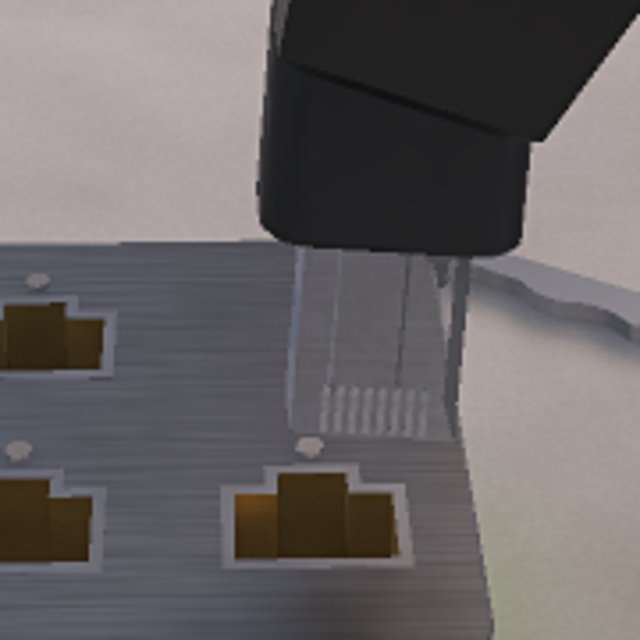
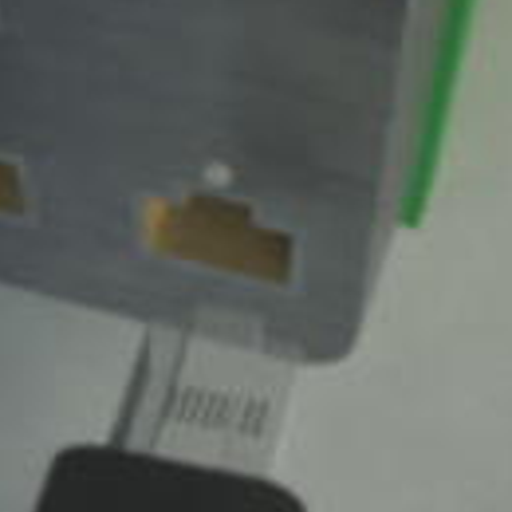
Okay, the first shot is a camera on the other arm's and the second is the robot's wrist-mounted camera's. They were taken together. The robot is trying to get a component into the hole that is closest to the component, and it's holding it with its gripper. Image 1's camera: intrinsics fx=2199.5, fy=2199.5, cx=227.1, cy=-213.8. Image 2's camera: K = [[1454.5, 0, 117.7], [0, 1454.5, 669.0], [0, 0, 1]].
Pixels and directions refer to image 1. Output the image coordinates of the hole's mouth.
[315, 525]

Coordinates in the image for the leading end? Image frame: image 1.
[367, 419]

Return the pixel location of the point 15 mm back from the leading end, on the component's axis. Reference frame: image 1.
[385, 221]

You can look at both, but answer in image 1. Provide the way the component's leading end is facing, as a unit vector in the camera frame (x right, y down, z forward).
[-0.07, 0.98, 0.18]

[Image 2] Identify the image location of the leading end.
[224, 359]

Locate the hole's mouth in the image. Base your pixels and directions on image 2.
[218, 242]

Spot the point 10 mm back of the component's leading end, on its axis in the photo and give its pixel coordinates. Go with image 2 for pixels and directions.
[194, 459]

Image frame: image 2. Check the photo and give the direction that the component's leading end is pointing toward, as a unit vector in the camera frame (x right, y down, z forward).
[0.26, -0.83, 0.49]

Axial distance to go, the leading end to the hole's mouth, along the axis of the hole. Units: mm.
9.7 mm

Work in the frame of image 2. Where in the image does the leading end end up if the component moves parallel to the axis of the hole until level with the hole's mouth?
[263, 254]

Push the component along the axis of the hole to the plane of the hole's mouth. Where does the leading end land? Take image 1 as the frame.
[365, 525]

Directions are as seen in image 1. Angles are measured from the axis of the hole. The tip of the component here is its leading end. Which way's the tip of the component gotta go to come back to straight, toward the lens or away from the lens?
Away

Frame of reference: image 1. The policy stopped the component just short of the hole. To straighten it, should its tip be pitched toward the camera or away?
Its tip should be pitched away from the camera.

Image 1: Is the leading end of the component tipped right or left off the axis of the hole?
Left

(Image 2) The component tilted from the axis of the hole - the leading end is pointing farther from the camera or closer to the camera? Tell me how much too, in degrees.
13.4° farther

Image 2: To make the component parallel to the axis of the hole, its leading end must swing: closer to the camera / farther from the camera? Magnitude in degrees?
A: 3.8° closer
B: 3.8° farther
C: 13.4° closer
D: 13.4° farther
C
